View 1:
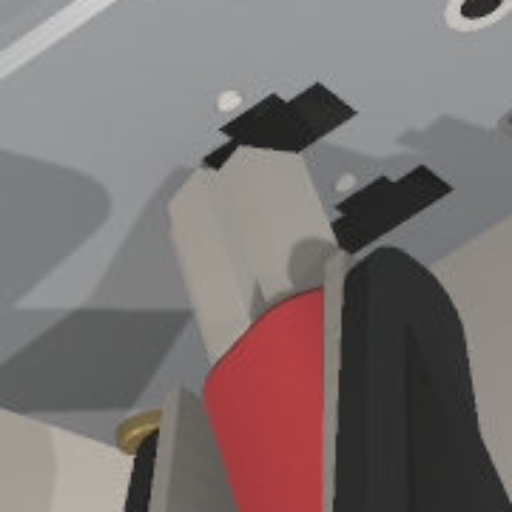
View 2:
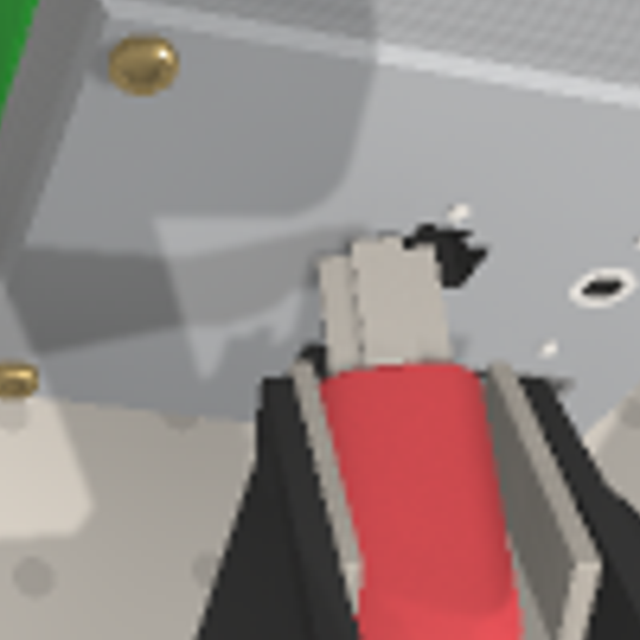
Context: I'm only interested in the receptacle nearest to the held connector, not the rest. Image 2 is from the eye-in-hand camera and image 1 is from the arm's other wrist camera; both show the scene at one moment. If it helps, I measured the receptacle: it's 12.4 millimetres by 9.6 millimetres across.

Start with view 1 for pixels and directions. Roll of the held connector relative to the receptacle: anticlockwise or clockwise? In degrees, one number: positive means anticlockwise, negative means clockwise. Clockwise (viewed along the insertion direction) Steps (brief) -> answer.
Across its tip, its midline runs from [191, 185] to [273, 194]
Matched to the receptacle, that would run from [206, 172] to [259, 206]
So it's rolled about 24° anticlockwise
So: +24
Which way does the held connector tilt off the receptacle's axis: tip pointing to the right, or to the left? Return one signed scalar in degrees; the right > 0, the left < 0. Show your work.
Tip at [233, 189]
20 mm back along its center line: [310, 400]
If it were straight, that would be at [310, 400]
The difference has a component of 0.0 px to the left
At about 13.08 px/mm, that's 0.0 / 13.08 = 0.0 mm
Its tail end leans asin(0.0 / 20) = 0° that way
So: 0
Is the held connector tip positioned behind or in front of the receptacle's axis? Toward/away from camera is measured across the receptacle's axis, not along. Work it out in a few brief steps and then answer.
View 1: tip at [233, 189], receptacle at [280, 136]
View 2: tip at [375, 269], receptacle at [421, 261]
Let g be the gap along the axis, d the offset away from view 1's camera, and s the offset to the right in view 1
s ≈ -5.4 mm
In view 1 it looks 2.7 mm out along the axis: 0.84 g + 0.54 d + 0.01 s = 2.7
In view 2 it looks -4.7 mm across the axis (right is positive): -0.77 d + 0.64 s = -4.7
Solving: g = 2.2 mm, d = 1.6 mm
So: behind
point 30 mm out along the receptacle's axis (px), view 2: [461, 516]
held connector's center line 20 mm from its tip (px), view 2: [398, 437]
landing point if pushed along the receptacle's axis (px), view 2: [373, 252]
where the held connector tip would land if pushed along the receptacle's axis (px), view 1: [226, 169]
